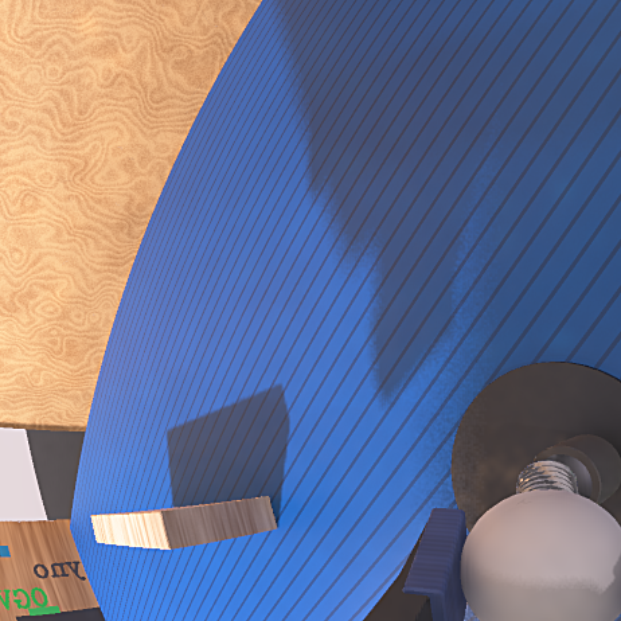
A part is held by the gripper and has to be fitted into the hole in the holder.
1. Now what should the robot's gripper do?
Swing the part's rear end 25 degrees left and 15 degrees up in the image, pivoting on its leading end. Move the part 2.5 mm right and 0.8 mm down in the image. Then slide it straight in.
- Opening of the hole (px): x=563, y=483
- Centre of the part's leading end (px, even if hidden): x=547, y=484
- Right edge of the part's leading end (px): x=574, y=481
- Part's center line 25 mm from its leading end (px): x=547, y=535
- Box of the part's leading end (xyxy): [519, 460, 574, 506]
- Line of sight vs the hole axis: 29 degrees
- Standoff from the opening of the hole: 5.1 mm
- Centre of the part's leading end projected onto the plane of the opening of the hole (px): x=554, y=480
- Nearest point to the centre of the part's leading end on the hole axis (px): x=555, y=487
